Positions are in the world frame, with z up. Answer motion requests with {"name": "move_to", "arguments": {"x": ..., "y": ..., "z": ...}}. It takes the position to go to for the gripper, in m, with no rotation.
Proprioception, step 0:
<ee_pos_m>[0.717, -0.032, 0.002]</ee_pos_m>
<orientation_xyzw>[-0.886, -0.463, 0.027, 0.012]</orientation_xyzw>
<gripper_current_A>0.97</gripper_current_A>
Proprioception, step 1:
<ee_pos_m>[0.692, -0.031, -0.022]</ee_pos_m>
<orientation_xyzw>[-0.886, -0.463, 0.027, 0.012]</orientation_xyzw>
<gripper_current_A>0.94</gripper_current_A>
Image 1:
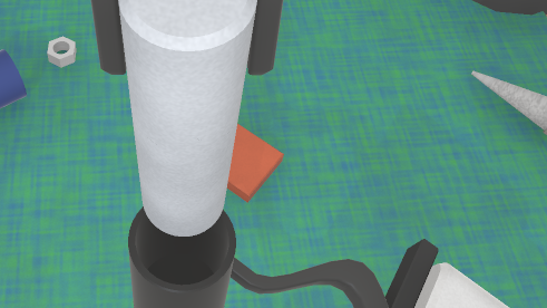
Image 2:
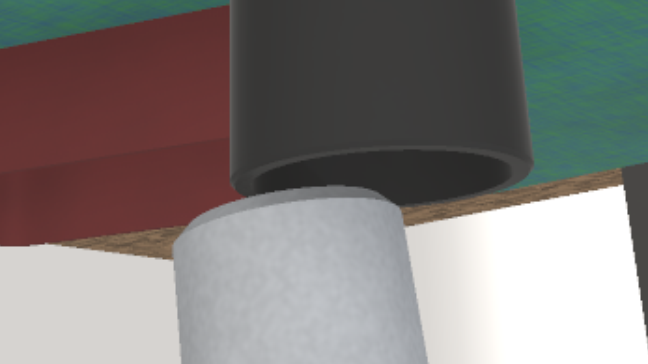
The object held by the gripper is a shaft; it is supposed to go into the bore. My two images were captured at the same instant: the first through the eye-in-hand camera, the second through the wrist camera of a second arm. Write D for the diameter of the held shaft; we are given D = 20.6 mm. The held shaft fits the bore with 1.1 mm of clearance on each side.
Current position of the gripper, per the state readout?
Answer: [0.692, -0.031, -0.022]
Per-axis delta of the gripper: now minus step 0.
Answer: [-0.025, 0.001, -0.024]
